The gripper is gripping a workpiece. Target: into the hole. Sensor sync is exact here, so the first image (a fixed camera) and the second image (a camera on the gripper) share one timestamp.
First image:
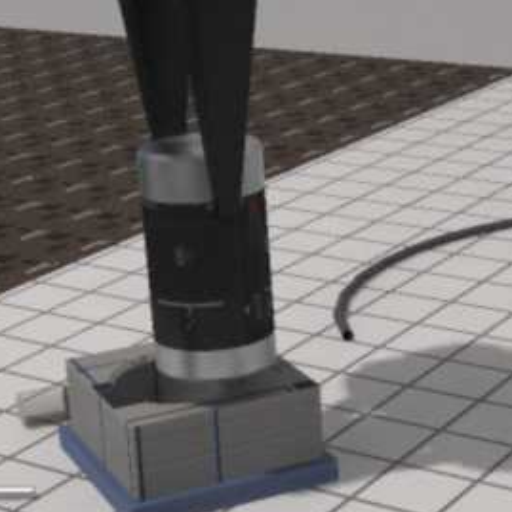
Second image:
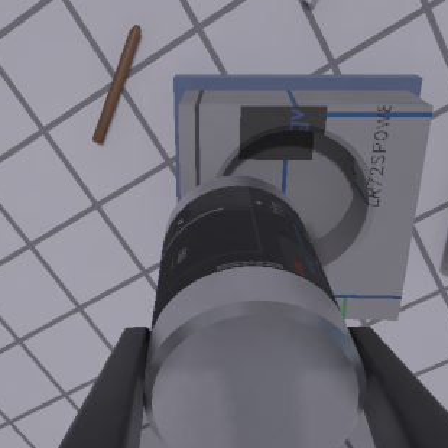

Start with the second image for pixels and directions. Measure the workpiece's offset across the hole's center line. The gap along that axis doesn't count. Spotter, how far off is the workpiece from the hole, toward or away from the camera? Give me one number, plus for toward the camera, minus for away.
-6 mm

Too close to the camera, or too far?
Too far.

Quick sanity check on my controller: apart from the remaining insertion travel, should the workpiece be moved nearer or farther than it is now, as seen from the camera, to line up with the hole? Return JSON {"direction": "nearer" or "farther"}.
{"direction": "nearer"}

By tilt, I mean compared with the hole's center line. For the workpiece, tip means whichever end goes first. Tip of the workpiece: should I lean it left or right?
Right.

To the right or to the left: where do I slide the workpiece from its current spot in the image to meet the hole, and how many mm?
To the right, 20 mm

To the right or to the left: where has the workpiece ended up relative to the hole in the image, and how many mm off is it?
To the left, 20 mm

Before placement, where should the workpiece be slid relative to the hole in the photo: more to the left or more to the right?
It should be slid more to the right.
